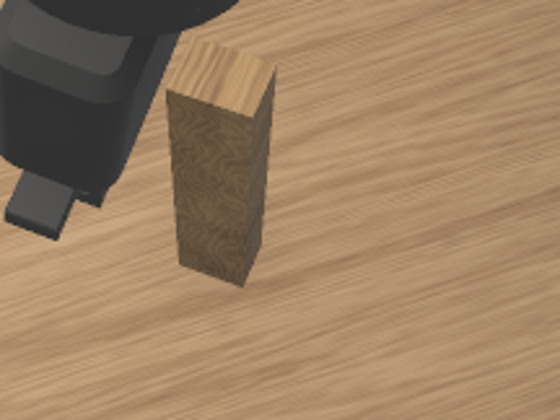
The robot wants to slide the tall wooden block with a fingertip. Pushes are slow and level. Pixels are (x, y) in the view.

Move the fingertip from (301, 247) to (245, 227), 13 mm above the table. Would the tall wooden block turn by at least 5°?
Yes.
